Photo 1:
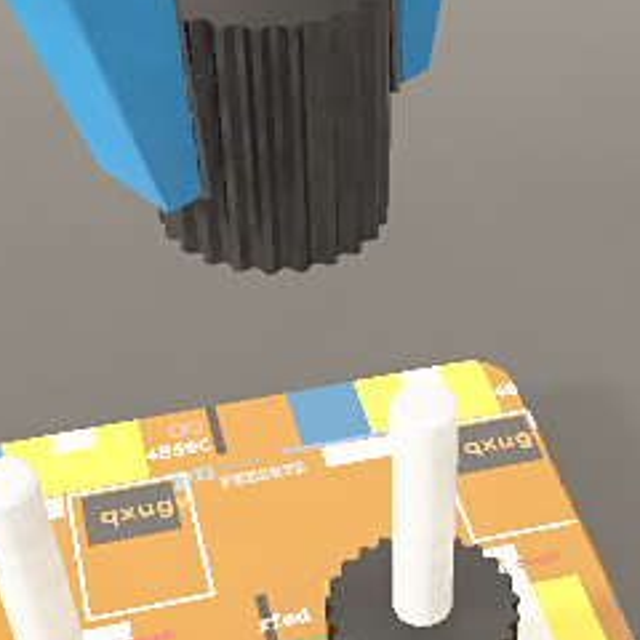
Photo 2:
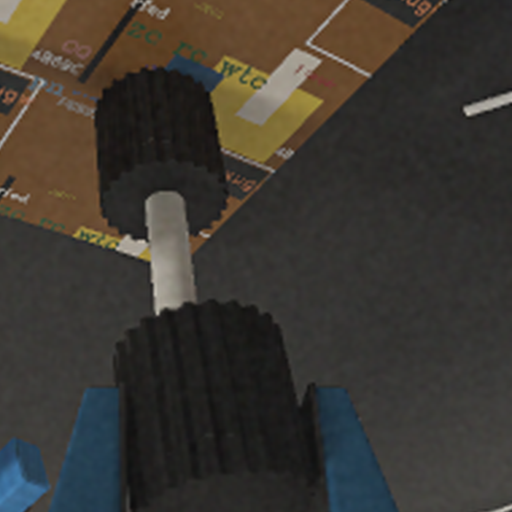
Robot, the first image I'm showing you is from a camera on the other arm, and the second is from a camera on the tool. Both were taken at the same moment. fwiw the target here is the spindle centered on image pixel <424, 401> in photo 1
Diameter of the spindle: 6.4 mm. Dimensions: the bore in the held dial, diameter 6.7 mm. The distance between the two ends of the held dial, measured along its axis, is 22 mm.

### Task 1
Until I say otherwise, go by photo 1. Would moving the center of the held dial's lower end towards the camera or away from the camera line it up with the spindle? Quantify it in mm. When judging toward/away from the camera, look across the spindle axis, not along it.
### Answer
towards, 14 mm
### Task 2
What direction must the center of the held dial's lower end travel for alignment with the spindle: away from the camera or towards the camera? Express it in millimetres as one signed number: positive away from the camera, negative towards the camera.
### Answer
-14
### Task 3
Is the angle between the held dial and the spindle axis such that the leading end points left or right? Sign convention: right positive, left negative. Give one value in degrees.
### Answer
-1
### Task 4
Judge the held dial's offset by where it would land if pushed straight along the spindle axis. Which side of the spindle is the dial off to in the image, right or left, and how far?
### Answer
Left, 13 mm
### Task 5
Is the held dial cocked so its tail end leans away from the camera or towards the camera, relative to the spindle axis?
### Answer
away
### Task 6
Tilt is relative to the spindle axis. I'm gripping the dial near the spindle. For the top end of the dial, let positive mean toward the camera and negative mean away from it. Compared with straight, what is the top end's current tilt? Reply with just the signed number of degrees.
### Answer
-3
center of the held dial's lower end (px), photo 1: (274, 208)
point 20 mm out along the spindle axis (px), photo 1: (426, 219)
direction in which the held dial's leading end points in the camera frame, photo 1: [-0.03, 0.68, 0.73]
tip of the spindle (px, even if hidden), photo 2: (181, 355)
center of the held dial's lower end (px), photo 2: (197, 350)
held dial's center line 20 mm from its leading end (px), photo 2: (222, 496)
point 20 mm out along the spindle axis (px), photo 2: (193, 479)
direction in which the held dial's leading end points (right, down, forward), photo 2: [-0.07, -0.83, 0.56]
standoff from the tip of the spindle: 12 mm
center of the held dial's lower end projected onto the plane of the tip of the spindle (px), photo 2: (189, 275)
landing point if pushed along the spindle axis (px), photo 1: (283, 307)
